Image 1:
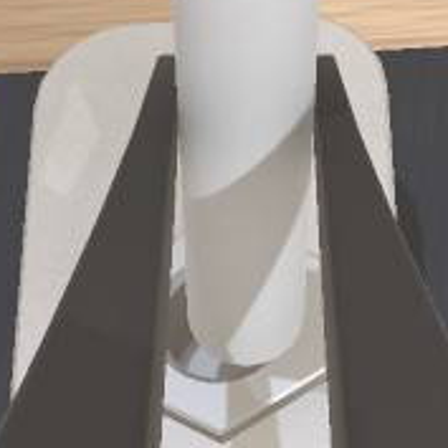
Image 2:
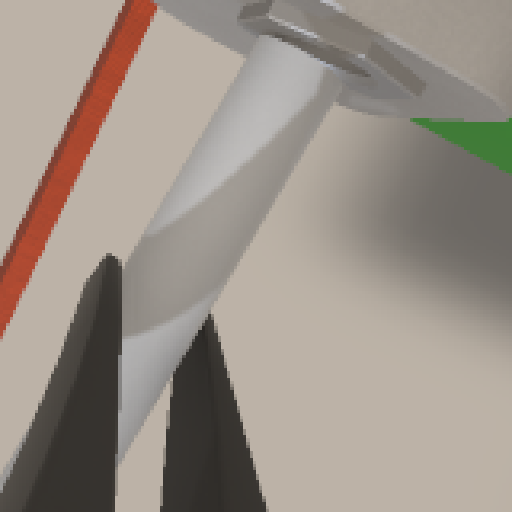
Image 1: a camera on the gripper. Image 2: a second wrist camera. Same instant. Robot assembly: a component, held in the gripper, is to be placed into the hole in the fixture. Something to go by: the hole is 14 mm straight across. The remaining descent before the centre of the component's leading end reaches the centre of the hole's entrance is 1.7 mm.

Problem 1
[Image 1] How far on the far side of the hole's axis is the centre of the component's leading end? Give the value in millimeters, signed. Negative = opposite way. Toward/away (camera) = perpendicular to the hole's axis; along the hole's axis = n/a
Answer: -0.8
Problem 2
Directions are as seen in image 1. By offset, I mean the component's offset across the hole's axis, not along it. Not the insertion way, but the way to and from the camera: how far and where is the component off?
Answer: 0.8 mm too close to the camera
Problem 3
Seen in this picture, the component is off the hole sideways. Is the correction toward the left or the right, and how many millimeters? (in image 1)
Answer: Toward the left, 3.1 mm
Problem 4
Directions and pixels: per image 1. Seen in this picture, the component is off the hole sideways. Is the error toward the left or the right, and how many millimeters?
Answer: Toward the right, 3.1 mm
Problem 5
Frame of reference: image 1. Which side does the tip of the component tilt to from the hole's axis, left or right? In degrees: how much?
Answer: Left, 5°
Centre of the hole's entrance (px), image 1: (219, 317)
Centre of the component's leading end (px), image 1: (246, 310)
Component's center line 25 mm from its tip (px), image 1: (246, 197)
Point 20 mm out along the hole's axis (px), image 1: (201, 231)
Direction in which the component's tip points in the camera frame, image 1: [-0.02, 0.67, 0.75]
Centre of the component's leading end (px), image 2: (301, 61)
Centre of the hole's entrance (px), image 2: (325, 61)
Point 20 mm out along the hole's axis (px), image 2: (263, 190)
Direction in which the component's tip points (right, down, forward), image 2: [0.51, -0.86, -0.01]
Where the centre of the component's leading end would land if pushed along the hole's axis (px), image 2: (306, 50)
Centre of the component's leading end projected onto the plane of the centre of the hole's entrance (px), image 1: (247, 317)
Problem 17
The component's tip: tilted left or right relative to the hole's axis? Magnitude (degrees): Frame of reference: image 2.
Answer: Right, 5°
